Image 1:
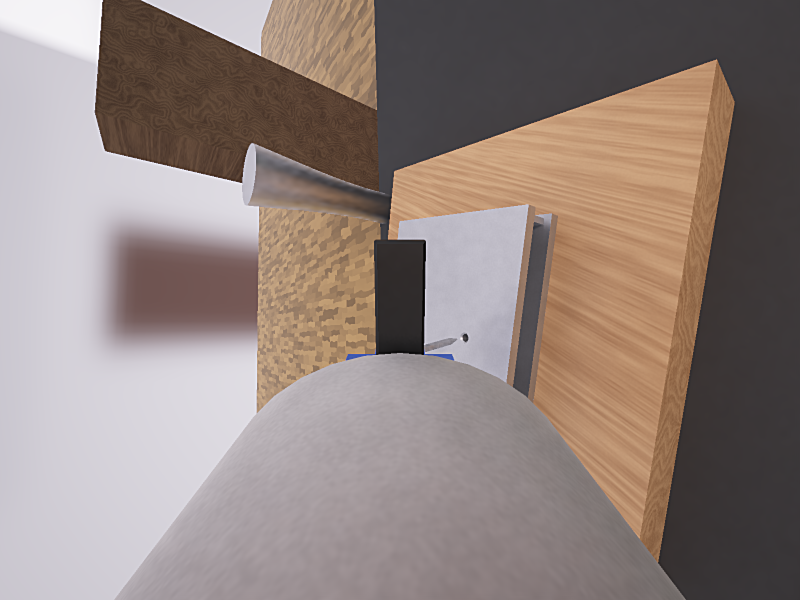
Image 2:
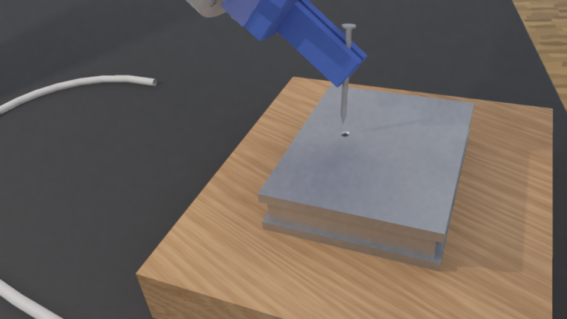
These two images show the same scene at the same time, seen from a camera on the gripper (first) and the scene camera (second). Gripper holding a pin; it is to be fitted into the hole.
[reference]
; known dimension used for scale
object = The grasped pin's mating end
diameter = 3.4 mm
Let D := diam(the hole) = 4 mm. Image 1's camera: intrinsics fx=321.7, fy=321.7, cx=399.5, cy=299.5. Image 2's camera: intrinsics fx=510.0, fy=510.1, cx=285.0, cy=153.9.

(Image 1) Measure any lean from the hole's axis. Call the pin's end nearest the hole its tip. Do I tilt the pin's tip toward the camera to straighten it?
No.
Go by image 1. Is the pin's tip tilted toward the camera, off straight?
Yes.
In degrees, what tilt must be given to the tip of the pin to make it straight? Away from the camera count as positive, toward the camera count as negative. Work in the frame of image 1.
+4°
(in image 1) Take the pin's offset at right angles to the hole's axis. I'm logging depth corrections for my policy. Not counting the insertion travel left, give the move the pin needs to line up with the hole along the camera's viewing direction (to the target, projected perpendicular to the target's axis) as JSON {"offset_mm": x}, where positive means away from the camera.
{"offset_mm": 1.2}
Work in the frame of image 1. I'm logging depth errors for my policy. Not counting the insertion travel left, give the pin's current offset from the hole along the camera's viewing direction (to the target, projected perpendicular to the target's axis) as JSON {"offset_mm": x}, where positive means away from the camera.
{"offset_mm": -1.2}
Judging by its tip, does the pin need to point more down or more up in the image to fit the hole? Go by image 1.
down
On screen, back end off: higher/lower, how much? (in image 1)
Lower, 9°
